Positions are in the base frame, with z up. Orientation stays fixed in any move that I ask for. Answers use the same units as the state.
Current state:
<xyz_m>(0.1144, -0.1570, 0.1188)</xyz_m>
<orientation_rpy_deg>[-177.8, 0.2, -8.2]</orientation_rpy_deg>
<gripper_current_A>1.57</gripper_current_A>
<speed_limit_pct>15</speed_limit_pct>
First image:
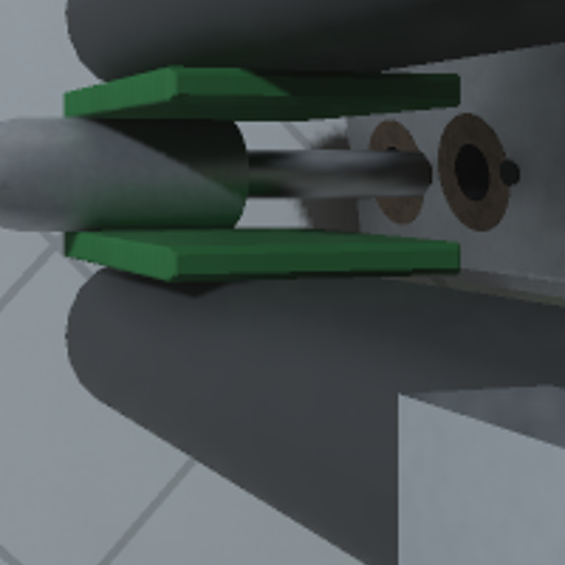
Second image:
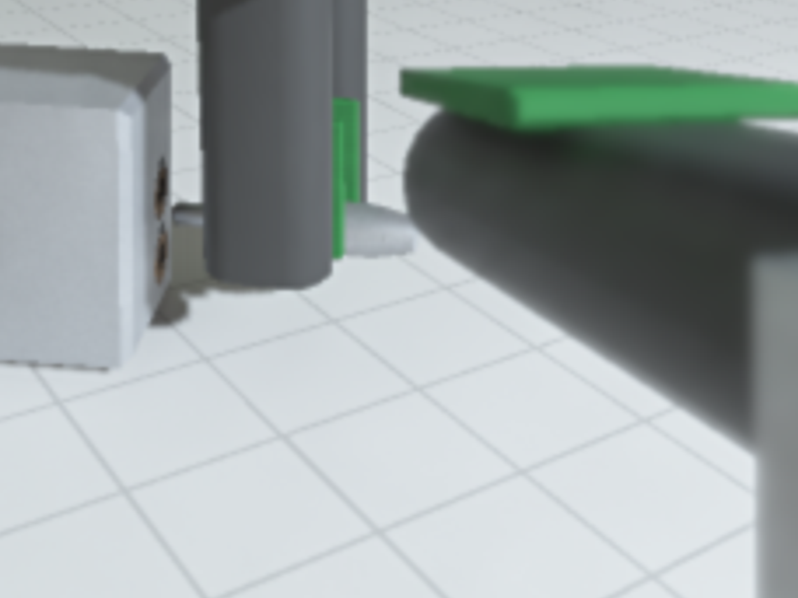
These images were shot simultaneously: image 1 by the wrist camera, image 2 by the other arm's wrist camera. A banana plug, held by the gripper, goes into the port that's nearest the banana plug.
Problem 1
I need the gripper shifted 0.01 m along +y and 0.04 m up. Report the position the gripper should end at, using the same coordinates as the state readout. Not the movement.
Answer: (0.1144, -0.1470, 0.1588)
